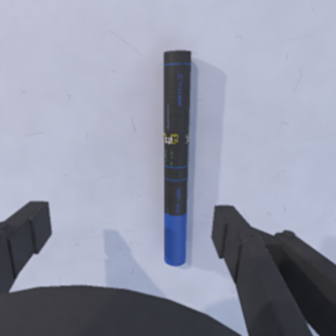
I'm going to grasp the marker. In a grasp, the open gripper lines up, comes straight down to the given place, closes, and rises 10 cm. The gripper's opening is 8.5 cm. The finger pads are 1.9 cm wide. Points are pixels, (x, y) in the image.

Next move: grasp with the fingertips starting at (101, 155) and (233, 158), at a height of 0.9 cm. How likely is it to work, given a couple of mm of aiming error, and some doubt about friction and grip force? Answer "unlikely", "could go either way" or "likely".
could go either way
